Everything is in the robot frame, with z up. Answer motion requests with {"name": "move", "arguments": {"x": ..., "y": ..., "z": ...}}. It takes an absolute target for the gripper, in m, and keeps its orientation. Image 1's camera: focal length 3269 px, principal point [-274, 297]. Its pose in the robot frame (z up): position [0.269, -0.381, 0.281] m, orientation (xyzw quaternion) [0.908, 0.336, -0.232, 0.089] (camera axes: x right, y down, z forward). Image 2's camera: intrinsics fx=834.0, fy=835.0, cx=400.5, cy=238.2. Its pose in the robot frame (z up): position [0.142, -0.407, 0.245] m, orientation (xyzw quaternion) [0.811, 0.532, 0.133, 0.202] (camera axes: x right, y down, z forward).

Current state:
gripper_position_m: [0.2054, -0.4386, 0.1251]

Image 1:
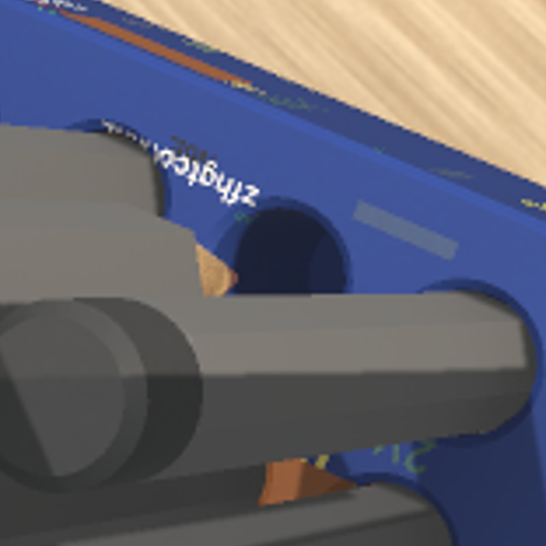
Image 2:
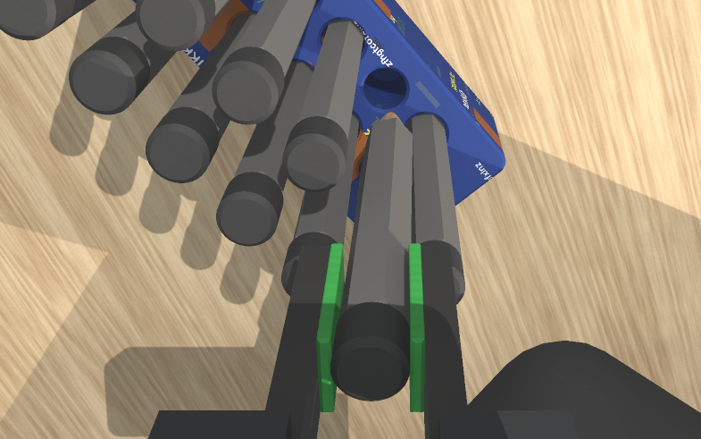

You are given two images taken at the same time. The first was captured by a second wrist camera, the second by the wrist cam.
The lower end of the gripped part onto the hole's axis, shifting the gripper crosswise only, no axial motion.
{"name": "move", "arguments": {"x": 0.2039, "y": -0.4400, "z": 0.1251}}
